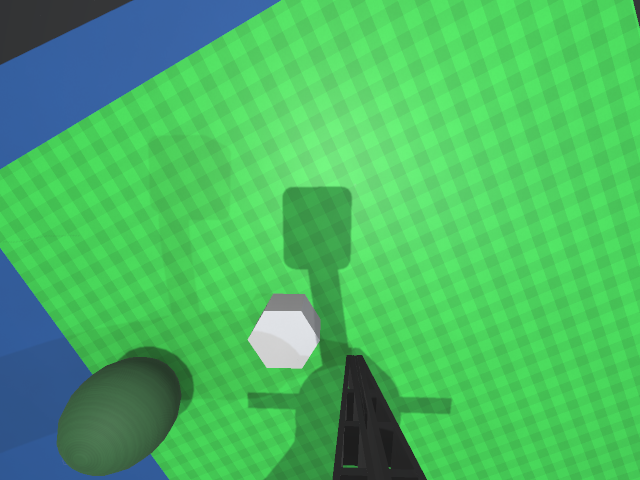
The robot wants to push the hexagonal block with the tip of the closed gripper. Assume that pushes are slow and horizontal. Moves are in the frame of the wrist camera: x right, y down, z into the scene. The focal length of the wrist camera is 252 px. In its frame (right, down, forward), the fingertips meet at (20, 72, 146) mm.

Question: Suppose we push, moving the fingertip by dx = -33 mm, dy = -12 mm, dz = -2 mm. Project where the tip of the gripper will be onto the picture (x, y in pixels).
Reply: (295, 343)

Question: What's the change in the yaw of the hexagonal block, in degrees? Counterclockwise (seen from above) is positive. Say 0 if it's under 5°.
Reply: -13
